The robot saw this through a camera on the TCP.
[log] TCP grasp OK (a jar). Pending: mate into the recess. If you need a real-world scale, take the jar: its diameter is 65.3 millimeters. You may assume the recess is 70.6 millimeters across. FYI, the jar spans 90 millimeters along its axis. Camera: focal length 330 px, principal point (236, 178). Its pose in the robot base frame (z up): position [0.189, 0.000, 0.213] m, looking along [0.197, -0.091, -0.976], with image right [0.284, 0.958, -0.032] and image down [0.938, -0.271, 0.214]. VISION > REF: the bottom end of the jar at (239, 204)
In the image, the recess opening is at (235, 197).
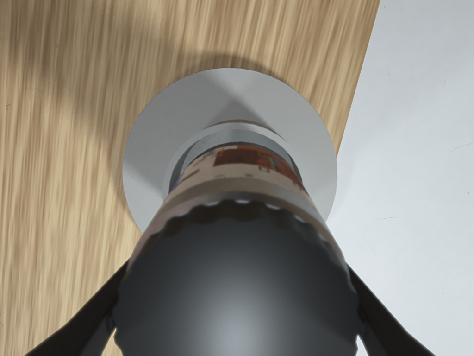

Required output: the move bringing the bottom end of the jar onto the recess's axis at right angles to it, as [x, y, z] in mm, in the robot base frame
[-2.9, -1.1, 0.0]
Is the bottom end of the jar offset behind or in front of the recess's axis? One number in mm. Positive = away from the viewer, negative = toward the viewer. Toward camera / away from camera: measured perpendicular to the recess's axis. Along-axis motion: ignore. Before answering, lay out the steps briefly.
Leading end at (239, 204), recess at (235, 197)
Gap along the axis ≈ 3.9 mm
Pushed straight in, it lands at (239, 202)
Its miss has a component of 4.1 px away from the viewer
Scale that way ≈ 1.85 px/mm
Offset = 4.1 / 1.85 = 2.2 mm
Answer: 2.2
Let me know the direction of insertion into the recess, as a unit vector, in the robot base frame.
[0.00, 0.00, -1.00]
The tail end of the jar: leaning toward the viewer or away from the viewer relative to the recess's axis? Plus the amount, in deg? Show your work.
Leading end at (239, 204)
50 mm back along its center line: (238, 253)
If it were straight, that would be at (235, 244)
The difference has a component of 8.4 px away from the viewer
At about 2.56 px/mm, that's 8.4 / 2.56 = 3.3 mm
Its tail end leans asin(3.3 / 50) = 4° that way, so its leading end points toward the viewer
Answer: away, 4°
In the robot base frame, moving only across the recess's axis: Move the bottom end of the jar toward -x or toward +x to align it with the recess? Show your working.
Move to the right ≈ -2.1 mm, along [0.38, 0.92, 0.00]
Move away from the viewer ≈ -2.2 mm, along [0.92, -0.38, 0.00]
x: -2.1 × 0.38 + -2.2 × 0.92 = -2.8 mm
Answer: -x
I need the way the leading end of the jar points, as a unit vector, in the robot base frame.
[-0.07, 0.00, -1.00]
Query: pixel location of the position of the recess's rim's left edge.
(168, 190)
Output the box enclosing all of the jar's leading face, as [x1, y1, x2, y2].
[179, 145, 298, 257]
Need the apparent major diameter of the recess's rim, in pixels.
135 px
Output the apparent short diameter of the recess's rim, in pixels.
130 px
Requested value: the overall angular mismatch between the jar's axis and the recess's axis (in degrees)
4°
